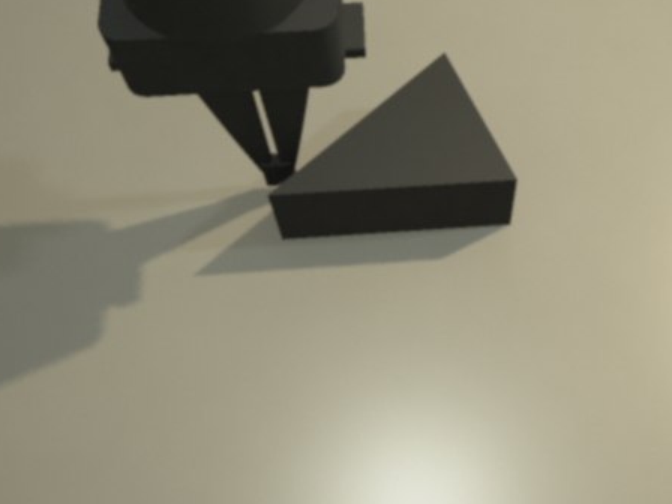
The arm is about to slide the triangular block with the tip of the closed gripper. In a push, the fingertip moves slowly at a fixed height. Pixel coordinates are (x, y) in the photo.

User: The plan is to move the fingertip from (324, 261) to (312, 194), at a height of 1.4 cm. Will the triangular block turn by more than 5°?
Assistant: Yes
